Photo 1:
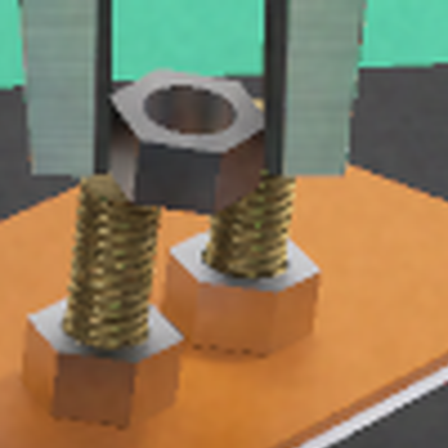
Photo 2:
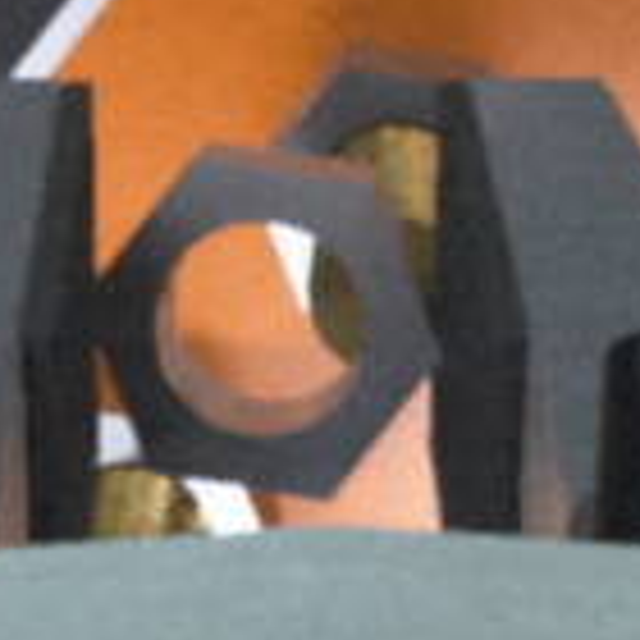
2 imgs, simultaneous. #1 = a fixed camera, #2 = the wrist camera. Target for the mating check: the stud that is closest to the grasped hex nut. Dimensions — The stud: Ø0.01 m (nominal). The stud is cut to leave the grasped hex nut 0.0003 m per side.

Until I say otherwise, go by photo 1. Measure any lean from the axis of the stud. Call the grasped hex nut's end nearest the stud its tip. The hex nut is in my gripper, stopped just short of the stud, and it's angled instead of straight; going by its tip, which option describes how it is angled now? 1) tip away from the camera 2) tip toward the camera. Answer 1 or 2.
1

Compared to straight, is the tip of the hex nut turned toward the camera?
No

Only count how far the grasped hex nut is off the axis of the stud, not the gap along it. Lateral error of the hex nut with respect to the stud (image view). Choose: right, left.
Right
